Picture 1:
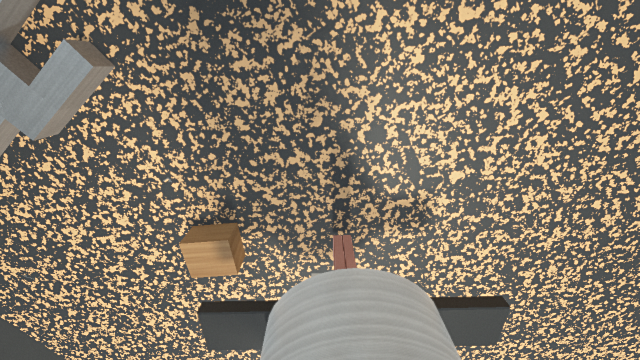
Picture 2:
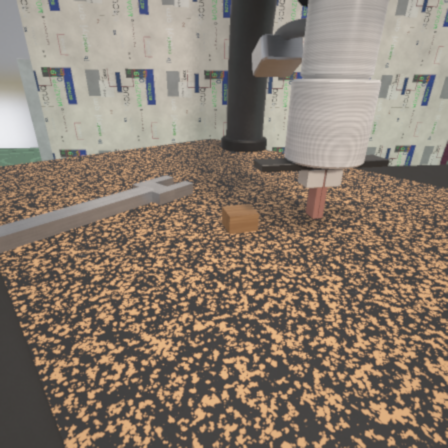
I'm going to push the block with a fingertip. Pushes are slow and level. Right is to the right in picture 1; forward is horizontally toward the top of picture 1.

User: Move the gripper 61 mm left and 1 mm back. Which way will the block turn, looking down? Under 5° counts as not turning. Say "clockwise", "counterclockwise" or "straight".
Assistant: straight

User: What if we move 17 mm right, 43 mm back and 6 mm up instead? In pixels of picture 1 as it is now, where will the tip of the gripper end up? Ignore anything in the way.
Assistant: (367, 308)
